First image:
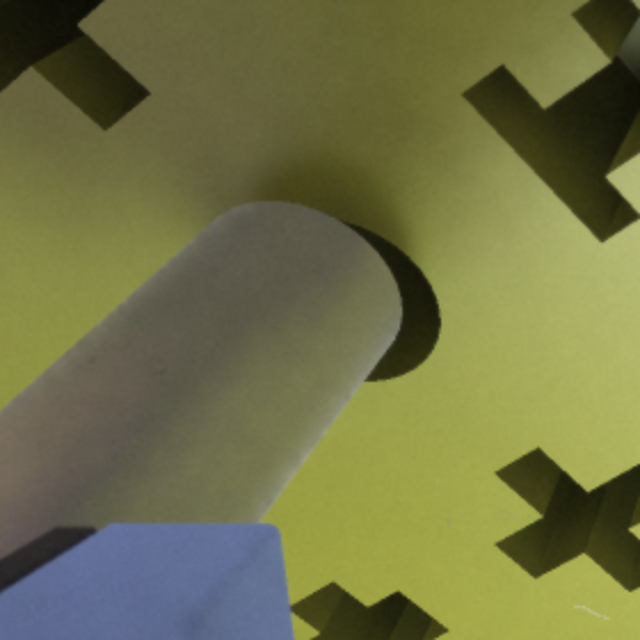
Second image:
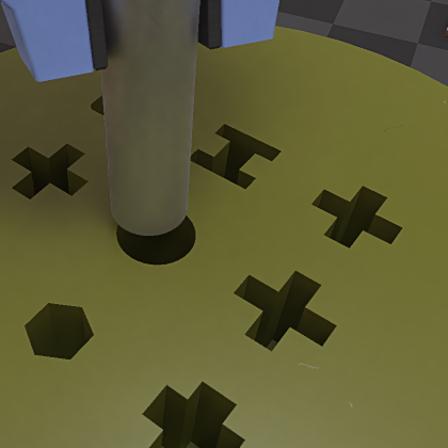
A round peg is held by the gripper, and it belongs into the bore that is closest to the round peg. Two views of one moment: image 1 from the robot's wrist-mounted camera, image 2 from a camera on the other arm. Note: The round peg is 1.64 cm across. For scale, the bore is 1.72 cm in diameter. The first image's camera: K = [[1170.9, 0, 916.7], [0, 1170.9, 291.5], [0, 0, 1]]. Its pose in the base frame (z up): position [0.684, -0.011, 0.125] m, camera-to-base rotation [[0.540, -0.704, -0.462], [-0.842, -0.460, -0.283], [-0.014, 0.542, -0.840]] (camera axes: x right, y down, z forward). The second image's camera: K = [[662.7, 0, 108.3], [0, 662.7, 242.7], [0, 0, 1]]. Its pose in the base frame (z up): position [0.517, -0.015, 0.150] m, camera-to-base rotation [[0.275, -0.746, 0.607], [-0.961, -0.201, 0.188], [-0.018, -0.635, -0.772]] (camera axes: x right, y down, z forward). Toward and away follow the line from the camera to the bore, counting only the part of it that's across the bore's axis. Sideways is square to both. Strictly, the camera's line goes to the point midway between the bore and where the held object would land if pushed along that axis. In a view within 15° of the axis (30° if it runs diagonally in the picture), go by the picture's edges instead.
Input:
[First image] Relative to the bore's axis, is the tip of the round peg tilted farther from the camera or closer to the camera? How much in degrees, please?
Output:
closer, 1 degree

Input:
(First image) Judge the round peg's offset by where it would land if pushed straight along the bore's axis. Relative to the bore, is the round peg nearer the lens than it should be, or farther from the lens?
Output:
Nearer

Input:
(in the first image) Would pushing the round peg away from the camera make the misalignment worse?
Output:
No

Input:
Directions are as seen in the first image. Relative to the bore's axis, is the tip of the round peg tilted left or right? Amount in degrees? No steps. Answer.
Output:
right, 1 degree

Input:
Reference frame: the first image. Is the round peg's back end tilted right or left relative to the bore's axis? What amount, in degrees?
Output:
left, 1 degree
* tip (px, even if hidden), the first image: (306, 283)
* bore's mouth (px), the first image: (340, 303)
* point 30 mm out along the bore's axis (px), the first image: (146, 553)
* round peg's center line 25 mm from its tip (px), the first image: (118, 489)
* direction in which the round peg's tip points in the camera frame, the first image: [0.05, -0.54, 0.84]
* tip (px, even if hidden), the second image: (149, 208)
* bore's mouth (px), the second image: (156, 233)
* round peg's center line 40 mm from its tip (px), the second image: (147, 50)
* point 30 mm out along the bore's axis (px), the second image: (162, 126)
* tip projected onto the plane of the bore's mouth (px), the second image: (148, 219)
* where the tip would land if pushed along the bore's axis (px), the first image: (324, 261)

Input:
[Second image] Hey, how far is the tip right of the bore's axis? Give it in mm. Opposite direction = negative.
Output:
-1.8
